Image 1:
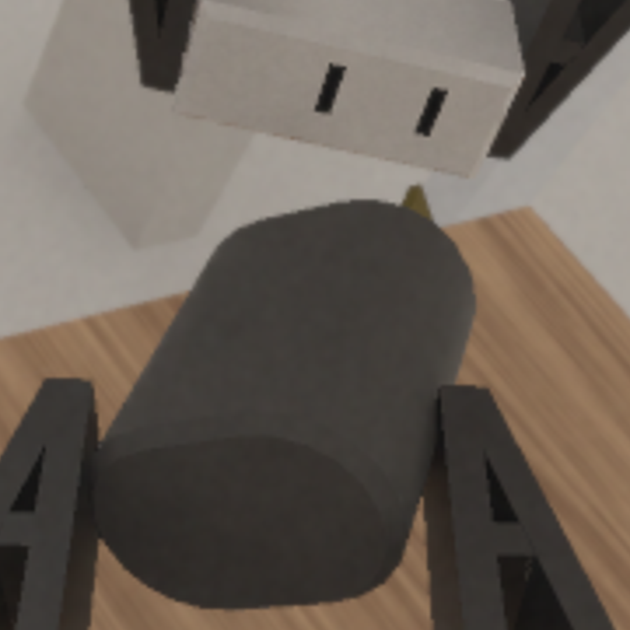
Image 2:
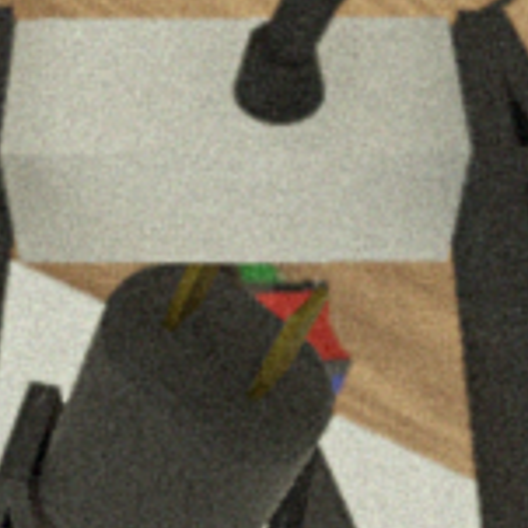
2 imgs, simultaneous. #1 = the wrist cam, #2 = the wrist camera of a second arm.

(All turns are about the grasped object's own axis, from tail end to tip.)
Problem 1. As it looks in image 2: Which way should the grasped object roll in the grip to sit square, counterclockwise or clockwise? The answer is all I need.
counterclockwise
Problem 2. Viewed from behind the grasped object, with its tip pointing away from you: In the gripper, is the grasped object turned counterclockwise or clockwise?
counterclockwise
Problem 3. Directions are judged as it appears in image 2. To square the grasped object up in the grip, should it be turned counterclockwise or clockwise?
counterclockwise
